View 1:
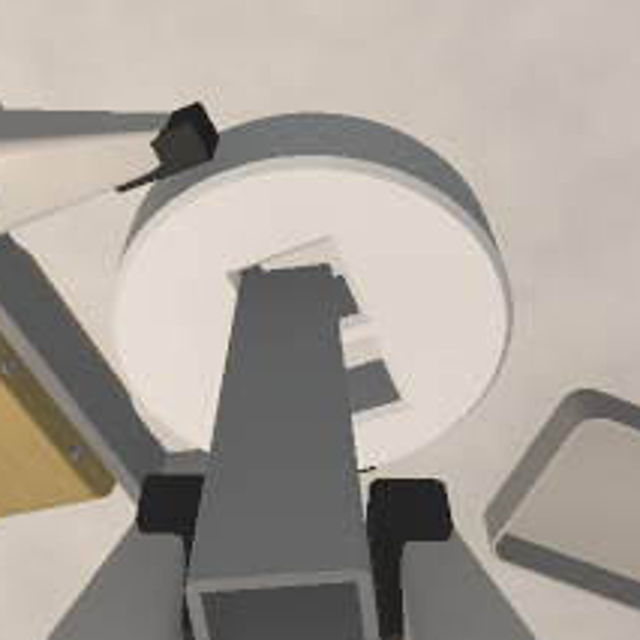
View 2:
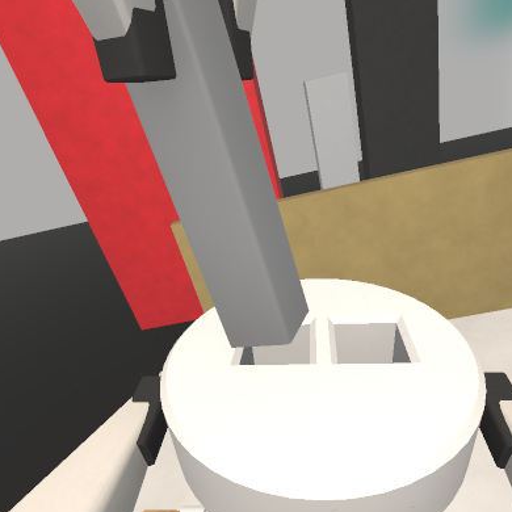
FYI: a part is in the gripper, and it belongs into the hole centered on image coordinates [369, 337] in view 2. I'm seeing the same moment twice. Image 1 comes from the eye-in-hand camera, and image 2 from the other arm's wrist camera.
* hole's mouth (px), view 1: (346, 387)
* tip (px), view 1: (290, 310)
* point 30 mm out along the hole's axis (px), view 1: (353, 481)
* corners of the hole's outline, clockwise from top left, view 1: (289, 369), (373, 343), (402, 405), (321, 428)
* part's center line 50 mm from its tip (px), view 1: (289, 426)
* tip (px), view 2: (271, 327)
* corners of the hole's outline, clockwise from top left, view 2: (333, 319), (396, 317), (412, 358), (337, 359)
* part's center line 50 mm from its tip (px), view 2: (214, 162)
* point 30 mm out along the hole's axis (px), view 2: (374, 248)
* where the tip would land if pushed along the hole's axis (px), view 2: (272, 342)
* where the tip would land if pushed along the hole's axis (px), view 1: (290, 296)

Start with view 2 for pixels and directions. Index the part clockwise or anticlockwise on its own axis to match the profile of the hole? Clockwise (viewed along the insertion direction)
anticlockwise

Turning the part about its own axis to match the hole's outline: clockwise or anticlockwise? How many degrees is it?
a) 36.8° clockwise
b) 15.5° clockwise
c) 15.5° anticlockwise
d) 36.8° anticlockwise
c

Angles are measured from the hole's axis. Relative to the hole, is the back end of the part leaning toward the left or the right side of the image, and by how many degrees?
Toward the left side, 13.0 degrees

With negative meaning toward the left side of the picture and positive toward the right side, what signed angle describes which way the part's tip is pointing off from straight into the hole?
+13.0°

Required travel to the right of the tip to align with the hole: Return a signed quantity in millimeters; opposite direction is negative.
30.4

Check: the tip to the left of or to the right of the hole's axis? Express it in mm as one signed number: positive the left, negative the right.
30.4

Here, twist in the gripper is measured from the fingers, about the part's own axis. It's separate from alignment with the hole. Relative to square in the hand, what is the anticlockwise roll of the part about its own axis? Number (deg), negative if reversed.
7.4

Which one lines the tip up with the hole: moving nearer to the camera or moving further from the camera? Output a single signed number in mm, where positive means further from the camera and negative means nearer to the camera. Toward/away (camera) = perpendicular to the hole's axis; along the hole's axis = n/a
2.3

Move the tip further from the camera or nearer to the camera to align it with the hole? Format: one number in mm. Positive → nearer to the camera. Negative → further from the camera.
-2.3

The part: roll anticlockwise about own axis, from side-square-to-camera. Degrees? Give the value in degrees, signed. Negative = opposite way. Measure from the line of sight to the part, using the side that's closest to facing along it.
-30.8

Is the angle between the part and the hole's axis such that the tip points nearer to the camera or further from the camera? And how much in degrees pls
nearer, 5.3°

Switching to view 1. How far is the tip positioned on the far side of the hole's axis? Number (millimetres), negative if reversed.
-28.1

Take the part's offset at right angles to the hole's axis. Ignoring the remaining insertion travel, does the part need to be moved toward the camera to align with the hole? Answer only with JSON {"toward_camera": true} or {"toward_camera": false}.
{"toward_camera": false}
